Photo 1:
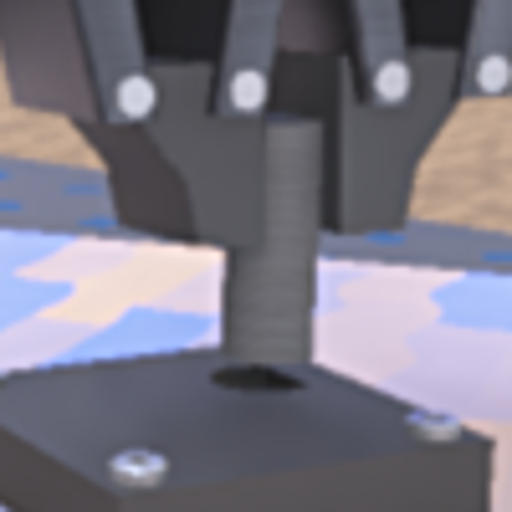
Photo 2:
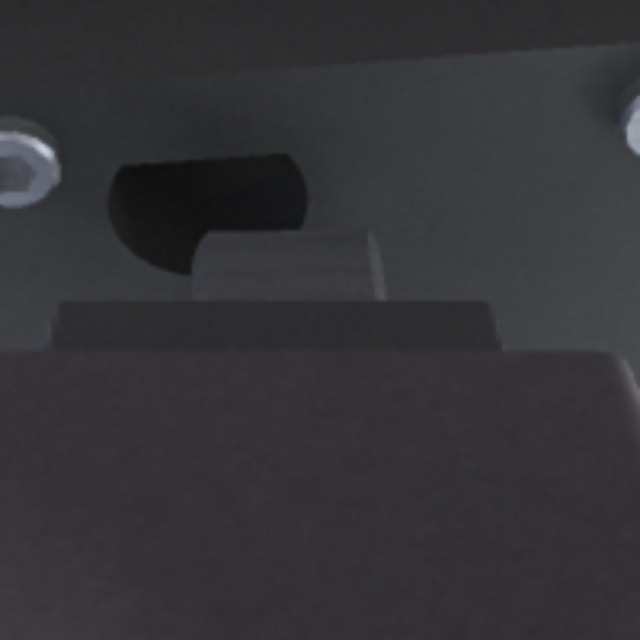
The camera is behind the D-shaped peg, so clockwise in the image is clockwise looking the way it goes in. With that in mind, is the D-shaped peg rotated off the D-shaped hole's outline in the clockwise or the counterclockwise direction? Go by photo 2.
It's rotated off in the clockwise direction.
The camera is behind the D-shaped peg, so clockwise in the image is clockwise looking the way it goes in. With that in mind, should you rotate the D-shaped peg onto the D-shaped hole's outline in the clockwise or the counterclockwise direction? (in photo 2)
Rotate it in the counterclockwise direction.
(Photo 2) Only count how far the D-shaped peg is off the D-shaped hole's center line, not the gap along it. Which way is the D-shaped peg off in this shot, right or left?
It's off to the right.
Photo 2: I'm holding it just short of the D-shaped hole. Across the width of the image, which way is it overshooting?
To the right.
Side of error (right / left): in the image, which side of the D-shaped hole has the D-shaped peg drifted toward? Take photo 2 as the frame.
Right
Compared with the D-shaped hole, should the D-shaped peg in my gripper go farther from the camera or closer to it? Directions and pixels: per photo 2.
It should go closer to the camera.
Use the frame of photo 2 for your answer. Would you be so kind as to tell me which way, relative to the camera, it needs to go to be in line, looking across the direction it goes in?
Toward the camera
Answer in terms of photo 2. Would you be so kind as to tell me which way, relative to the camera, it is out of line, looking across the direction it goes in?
Away from the camera
